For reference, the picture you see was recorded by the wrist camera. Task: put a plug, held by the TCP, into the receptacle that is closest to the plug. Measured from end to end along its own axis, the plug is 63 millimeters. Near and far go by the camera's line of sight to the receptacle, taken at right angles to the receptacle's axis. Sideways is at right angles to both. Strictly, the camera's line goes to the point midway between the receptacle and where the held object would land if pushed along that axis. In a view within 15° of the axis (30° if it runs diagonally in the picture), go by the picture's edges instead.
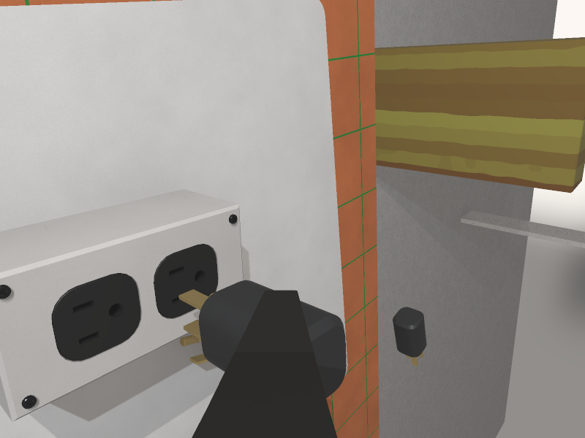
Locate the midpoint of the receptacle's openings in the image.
(188, 281)

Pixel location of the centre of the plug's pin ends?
(199, 304)

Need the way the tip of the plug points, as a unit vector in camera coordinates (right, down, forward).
[-0.71, -0.16, 0.68]

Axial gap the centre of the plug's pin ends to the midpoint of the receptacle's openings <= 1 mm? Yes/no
no

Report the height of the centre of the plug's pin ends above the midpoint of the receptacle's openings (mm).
19 mm

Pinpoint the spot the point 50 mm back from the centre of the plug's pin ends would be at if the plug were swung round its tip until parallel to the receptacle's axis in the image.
(296, 355)

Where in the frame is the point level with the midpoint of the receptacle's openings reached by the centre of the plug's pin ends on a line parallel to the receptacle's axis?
(171, 289)

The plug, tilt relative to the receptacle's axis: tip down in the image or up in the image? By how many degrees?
0 deg

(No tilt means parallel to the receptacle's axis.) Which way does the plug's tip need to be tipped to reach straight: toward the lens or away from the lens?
Toward the lens, by 4°.

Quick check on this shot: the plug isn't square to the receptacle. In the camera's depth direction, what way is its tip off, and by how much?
Away from the camera, 4°

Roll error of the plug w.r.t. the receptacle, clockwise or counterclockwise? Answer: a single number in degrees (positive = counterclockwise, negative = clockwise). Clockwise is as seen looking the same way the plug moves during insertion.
1

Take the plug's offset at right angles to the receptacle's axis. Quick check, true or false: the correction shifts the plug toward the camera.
False

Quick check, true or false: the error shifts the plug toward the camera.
True
